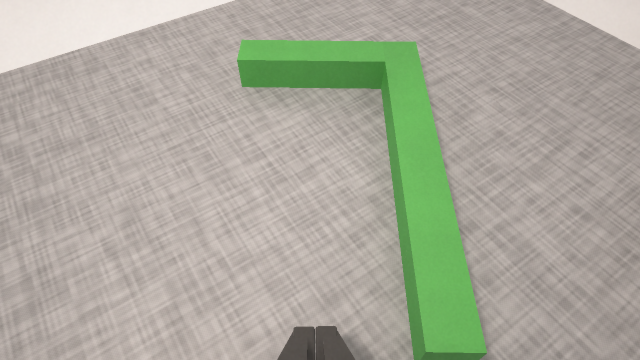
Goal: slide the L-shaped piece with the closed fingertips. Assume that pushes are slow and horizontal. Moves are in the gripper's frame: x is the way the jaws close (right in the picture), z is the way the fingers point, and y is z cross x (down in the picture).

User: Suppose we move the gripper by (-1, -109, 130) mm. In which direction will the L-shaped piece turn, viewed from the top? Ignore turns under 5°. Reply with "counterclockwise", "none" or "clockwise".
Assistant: clockwise
